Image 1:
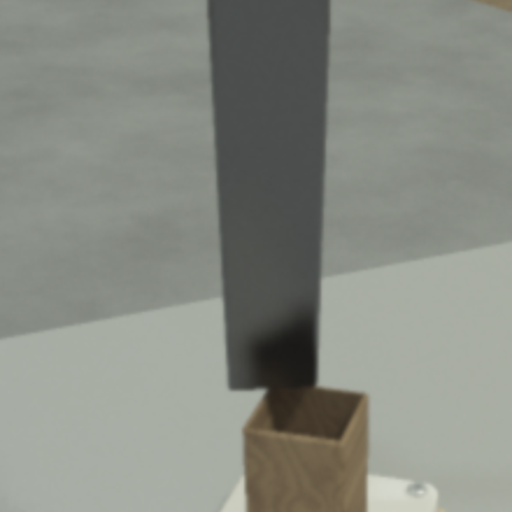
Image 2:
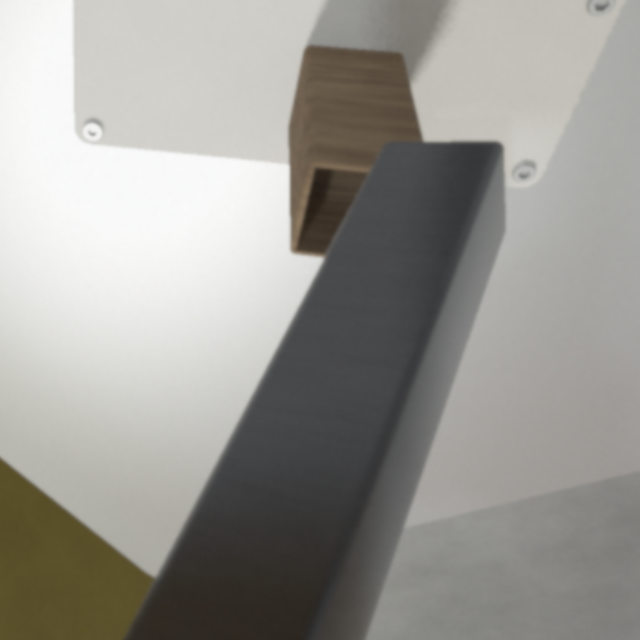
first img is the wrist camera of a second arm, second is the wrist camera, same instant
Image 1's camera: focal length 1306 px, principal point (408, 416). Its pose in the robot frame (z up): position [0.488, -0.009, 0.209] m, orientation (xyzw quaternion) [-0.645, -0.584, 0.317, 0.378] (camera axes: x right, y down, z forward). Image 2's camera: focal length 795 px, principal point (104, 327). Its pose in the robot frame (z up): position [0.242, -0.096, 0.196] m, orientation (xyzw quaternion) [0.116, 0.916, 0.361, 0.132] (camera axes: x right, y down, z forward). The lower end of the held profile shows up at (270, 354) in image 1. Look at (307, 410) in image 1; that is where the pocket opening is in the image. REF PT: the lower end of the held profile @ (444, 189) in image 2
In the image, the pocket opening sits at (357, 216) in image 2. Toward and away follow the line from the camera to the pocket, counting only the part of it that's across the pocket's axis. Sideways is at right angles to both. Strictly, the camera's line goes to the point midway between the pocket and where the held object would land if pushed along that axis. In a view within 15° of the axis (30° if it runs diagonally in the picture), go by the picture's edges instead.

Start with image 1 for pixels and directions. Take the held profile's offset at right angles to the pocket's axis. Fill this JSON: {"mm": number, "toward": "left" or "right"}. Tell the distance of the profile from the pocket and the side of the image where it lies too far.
{"mm": 7.9, "toward": "left"}

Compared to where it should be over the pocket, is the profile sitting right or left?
left

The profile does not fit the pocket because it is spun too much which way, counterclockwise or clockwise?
counterclockwise

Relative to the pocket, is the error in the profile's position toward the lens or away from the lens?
Away from the lens

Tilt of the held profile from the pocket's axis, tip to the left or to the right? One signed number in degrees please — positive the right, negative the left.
-1

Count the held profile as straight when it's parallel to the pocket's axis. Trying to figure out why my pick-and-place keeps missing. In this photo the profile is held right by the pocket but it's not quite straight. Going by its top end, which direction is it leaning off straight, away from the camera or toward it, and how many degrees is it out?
Toward the camera, 21°

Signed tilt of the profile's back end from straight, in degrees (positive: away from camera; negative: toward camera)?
-21°
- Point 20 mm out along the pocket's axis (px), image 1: (306, 328)
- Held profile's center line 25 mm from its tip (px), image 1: (269, 277)
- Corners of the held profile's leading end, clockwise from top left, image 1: (223, 323), (311, 319), (318, 387), (227, 391)
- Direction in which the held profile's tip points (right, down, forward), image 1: [-0.08, 0.61, 0.79]
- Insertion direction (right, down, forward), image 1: [-0.03, 0.86, 0.51]
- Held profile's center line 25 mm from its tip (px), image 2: (404, 280)
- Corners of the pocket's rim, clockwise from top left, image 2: (315, 166), (426, 178), (396, 262), (295, 251)
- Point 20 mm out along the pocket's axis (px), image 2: (364, 283)
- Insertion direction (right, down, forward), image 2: [0.16, -0.69, 0.70]
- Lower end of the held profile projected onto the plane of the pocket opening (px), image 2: (439, 171)
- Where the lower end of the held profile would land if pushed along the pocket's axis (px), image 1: (271, 377)

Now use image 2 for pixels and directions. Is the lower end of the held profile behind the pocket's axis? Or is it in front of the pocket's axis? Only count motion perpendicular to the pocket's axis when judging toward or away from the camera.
In front

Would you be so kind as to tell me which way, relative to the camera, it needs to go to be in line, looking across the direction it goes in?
Away from the camera
